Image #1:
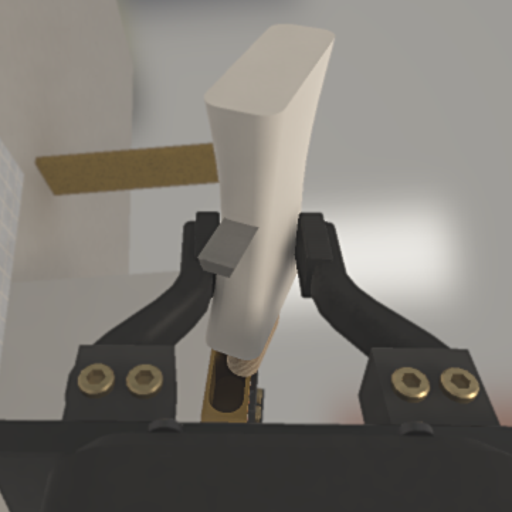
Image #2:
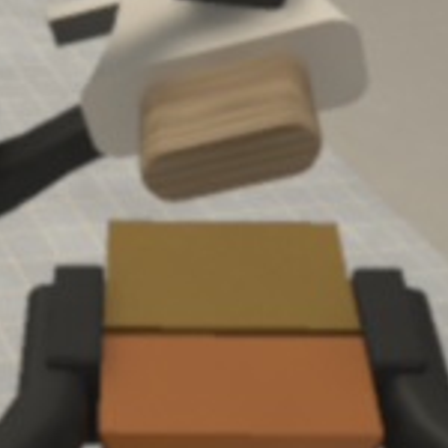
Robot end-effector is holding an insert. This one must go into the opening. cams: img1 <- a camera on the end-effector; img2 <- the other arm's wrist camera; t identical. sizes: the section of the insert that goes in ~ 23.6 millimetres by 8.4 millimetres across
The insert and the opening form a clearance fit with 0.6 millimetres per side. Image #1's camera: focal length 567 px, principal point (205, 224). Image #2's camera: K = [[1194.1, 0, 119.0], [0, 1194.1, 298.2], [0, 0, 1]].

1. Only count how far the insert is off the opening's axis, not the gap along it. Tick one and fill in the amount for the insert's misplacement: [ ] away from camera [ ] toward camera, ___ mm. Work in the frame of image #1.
Away from camera, 2 mm
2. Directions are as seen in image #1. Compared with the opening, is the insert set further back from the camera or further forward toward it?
Further back
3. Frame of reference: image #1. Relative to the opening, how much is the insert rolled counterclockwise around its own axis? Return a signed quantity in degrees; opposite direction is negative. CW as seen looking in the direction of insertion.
-16
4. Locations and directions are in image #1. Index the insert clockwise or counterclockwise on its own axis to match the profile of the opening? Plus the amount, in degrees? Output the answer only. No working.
16 deg counterclockwise
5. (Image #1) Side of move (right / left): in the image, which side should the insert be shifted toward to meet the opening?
Left
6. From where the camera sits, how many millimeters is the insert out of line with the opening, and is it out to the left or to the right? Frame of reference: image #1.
6 mm, to the right
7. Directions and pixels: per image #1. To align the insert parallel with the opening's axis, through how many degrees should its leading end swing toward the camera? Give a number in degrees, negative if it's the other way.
0
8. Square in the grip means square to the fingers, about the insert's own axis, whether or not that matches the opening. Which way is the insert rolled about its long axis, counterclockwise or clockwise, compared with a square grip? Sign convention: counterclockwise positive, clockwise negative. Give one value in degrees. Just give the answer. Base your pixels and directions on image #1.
-23
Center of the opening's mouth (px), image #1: (229, 373)
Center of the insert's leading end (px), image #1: (253, 343)
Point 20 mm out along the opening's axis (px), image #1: (230, 325)
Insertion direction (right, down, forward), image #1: [0.00, 0.78, 0.63]
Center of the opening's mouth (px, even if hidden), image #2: (219, 260)
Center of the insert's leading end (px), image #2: (230, 164)
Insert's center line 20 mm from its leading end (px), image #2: (222, 85)
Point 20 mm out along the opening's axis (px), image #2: (211, 169)
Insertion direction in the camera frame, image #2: [-0.01, 0.64, -0.77]
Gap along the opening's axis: 12 mm
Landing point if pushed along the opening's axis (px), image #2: (236, 220)
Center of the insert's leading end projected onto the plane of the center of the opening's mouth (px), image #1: (251, 370)
